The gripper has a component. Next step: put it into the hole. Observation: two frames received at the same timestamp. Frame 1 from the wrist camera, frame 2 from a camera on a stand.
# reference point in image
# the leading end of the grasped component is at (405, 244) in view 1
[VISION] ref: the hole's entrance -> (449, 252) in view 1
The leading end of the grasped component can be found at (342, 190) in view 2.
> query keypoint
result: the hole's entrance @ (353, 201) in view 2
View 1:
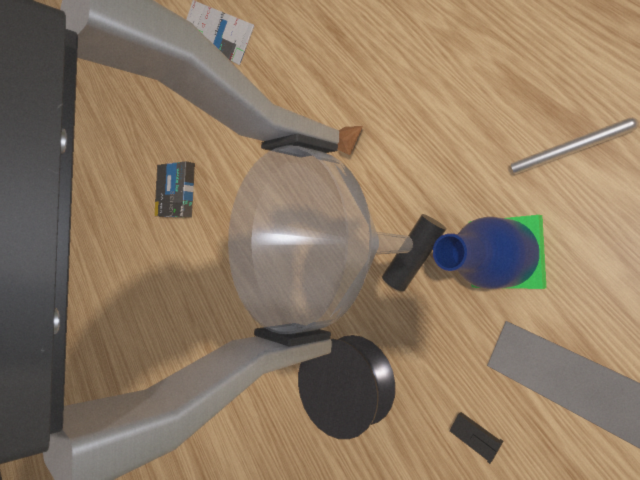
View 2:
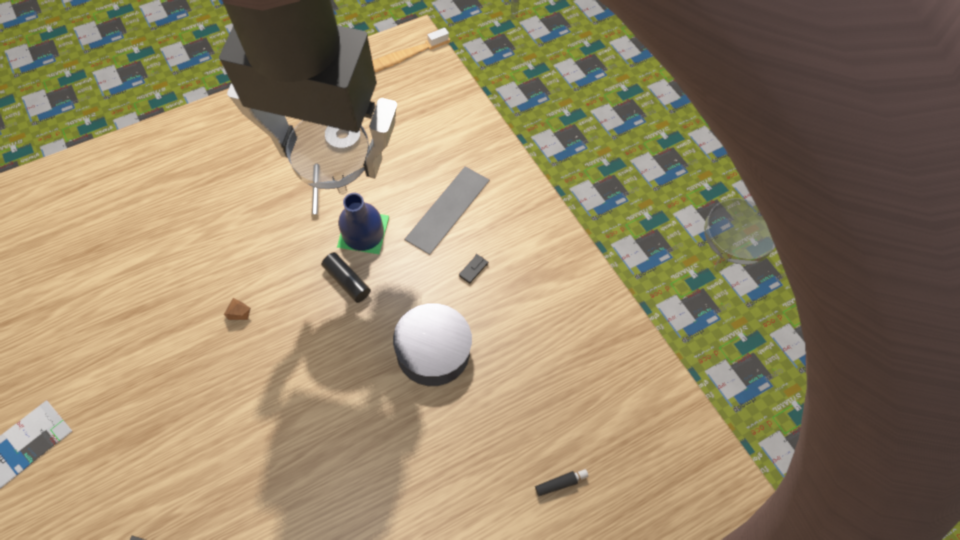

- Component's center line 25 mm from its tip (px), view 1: (369, 242)
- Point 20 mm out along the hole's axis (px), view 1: (426, 251)
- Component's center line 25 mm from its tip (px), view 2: (337, 176)
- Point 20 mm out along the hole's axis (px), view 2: (349, 191)
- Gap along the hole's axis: 29 mm
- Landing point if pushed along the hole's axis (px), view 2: (348, 206)
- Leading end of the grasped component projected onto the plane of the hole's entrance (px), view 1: (439, 245)
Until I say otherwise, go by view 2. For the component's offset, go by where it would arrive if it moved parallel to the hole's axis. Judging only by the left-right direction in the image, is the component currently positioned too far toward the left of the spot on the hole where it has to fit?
Yes
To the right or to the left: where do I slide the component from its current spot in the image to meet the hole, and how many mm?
To the right, 5 mm
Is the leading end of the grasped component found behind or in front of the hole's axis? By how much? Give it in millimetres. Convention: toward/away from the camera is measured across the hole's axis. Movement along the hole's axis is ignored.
3 mm in front
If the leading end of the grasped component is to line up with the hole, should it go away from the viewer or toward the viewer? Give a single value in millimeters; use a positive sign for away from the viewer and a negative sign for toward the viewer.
3
